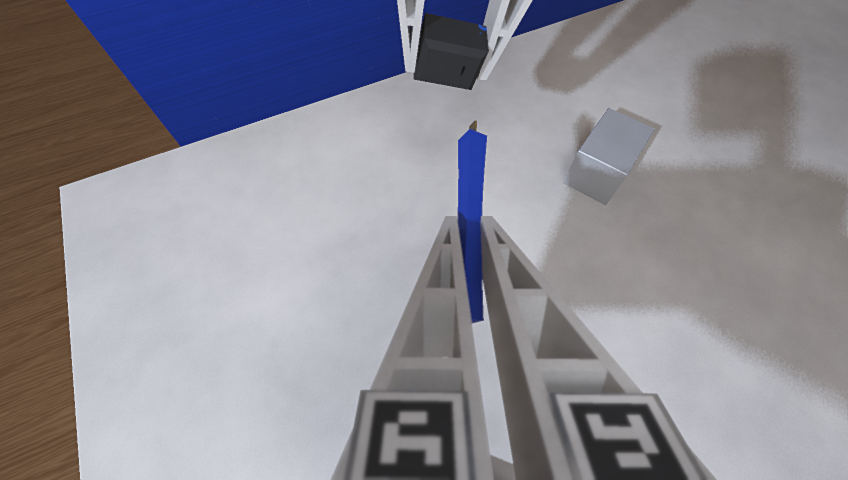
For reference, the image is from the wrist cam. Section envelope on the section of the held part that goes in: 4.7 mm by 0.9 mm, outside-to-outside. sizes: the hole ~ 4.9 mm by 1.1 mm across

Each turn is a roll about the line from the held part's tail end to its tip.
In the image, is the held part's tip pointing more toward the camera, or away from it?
away
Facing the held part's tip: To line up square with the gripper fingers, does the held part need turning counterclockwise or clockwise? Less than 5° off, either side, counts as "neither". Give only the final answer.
clockwise
